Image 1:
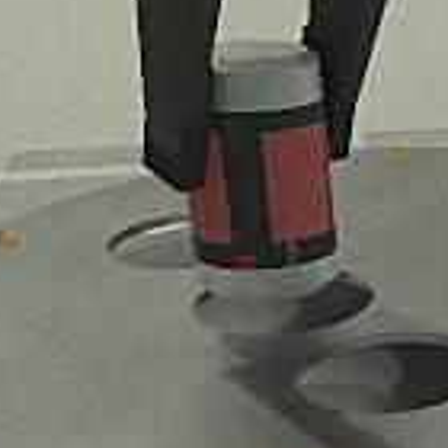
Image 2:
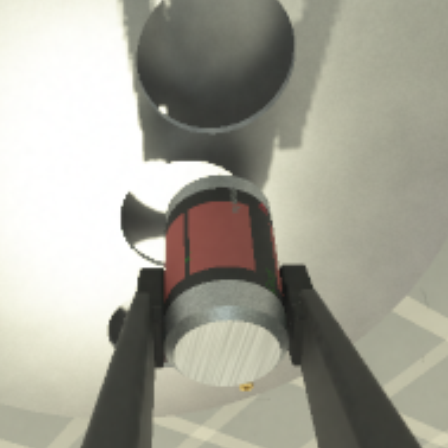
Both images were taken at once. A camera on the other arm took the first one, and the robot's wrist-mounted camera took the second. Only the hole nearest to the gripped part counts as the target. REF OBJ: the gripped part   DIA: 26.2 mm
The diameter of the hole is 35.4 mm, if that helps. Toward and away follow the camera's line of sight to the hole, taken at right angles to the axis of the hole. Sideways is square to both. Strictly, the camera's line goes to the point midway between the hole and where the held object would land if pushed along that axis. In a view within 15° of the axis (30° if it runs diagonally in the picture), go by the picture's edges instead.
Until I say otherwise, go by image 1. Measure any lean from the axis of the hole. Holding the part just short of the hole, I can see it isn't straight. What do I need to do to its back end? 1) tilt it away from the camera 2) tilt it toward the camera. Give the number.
2

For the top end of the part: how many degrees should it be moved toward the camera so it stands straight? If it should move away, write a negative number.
+5°

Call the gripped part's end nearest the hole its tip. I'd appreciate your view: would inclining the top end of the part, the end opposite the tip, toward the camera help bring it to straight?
Yes

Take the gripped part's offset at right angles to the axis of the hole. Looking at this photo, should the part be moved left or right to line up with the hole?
It should be moved right.

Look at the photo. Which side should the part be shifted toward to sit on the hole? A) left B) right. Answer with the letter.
B

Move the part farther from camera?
Yes

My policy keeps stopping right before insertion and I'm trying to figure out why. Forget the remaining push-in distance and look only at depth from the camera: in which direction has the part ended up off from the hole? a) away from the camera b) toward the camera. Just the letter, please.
b

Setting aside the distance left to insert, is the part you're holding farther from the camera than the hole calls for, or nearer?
Nearer
